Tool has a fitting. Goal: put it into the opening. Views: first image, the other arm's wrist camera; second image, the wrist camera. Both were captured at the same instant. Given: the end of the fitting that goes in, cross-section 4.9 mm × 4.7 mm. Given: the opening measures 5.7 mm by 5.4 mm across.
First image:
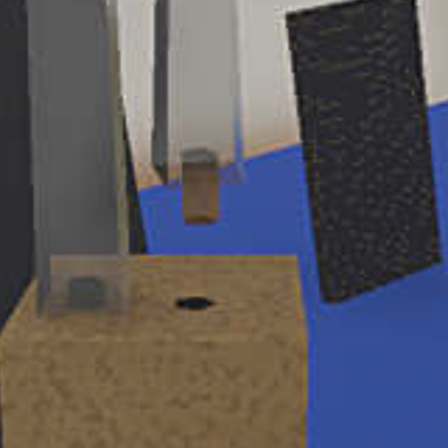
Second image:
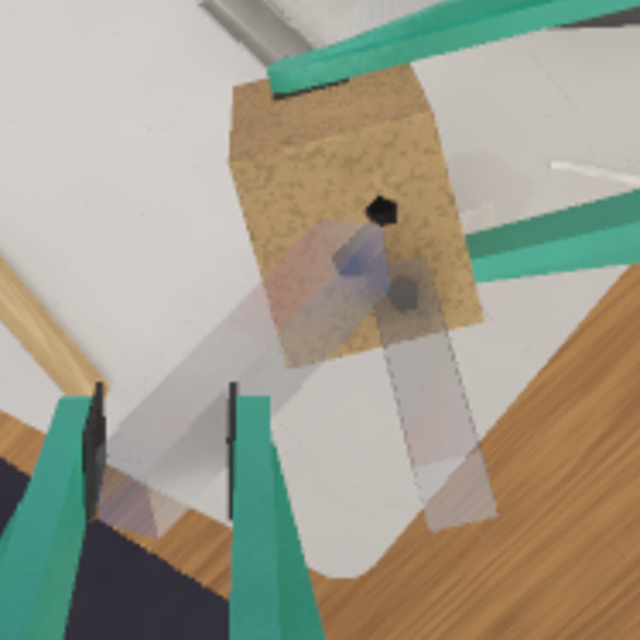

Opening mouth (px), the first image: [194, 303]
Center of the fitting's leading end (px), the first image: [199, 220]
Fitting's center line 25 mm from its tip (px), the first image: [197, 44]
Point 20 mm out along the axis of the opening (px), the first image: [192, 152]
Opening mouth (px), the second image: [382, 212]
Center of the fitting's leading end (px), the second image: [374, 235]
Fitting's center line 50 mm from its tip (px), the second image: [194, 423]
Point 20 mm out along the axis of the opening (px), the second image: [394, 260]
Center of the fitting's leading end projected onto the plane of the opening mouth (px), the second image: [368, 210]
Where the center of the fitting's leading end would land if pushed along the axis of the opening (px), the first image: [200, 298]
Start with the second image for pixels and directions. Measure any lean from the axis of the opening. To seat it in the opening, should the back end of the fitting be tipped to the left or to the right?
right
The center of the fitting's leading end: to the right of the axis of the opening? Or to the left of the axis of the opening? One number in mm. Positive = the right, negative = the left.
-2.0
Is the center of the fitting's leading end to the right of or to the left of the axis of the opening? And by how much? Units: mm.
Left, 2.0 mm
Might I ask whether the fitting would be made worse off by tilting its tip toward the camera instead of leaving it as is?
Yes
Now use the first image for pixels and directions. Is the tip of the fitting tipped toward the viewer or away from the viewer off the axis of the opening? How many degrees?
Toward, 32°
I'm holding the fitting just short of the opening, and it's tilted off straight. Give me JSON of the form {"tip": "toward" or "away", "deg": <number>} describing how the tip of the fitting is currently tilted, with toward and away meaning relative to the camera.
{"tip": "toward", "deg": 32}
